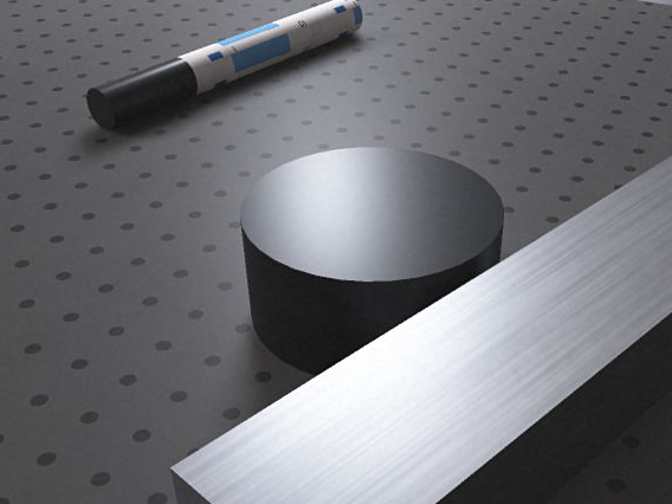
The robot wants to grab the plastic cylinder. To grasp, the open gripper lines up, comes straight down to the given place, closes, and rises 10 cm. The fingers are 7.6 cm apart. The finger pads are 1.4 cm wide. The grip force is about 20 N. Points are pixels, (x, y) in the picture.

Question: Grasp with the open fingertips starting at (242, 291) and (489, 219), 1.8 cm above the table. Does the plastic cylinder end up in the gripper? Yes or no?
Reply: Yes
